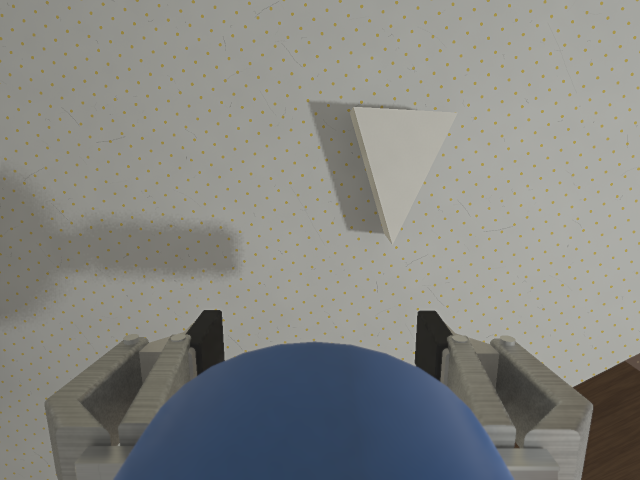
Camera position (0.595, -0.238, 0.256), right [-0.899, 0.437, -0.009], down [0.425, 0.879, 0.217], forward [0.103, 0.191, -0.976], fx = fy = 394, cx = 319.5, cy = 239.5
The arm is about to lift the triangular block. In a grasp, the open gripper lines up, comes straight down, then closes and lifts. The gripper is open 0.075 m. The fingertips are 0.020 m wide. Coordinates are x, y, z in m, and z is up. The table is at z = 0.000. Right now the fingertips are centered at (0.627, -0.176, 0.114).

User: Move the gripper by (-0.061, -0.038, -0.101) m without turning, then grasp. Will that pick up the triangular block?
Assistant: Yes

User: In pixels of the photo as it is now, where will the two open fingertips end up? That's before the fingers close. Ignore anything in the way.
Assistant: (321, 168) and (445, 168)

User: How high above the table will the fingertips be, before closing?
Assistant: 0.013 m

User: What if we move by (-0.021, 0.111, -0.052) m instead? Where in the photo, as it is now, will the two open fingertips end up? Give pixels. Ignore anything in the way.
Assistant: (373, 443) and (505, 444)

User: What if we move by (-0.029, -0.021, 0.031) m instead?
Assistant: (248, 285) and (502, 286)

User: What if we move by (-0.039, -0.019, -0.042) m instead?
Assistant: (297, 229) and (455, 230)

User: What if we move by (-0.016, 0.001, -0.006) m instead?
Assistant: (263, 317) and (450, 318)

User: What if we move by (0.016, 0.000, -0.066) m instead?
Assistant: (228, 294) and (362, 294)

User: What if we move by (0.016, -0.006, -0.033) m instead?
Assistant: (206, 308) and (364, 308)

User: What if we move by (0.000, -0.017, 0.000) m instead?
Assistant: (202, 300) and (398, 300)
